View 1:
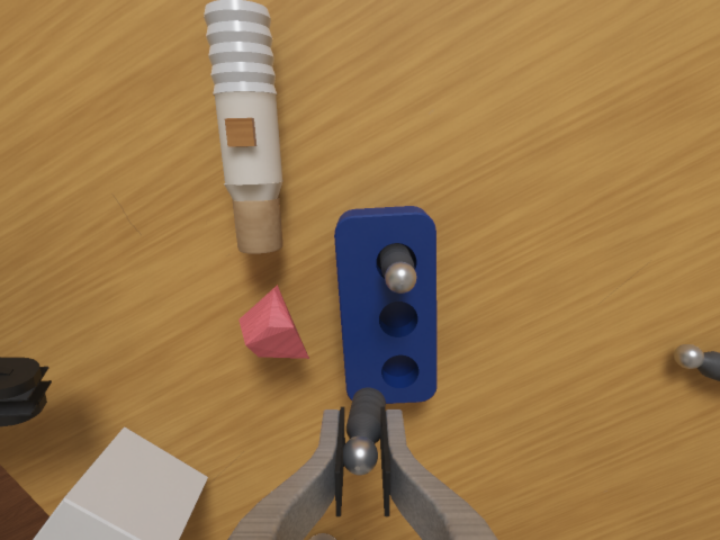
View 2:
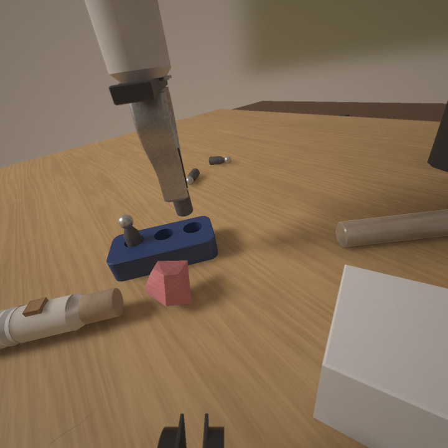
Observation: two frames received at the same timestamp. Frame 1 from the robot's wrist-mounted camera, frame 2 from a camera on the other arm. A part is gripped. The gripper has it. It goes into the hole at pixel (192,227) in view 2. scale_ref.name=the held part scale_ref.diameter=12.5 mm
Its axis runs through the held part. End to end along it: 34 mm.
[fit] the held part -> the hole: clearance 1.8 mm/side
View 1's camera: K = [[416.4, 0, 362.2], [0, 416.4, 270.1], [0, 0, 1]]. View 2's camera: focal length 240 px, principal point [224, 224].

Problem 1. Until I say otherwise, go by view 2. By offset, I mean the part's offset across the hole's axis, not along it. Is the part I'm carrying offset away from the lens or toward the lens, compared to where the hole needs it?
It's offset toward the lens.

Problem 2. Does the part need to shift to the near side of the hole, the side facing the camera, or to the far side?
far

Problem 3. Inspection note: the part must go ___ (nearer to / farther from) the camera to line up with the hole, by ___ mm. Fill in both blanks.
Farther from, 13.5 mm

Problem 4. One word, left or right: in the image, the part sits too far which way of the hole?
left

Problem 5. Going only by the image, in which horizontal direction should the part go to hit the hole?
Rightward

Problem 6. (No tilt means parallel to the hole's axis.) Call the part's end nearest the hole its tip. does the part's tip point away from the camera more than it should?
yes

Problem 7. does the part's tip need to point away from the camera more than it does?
no

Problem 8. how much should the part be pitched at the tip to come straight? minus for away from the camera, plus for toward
+7°
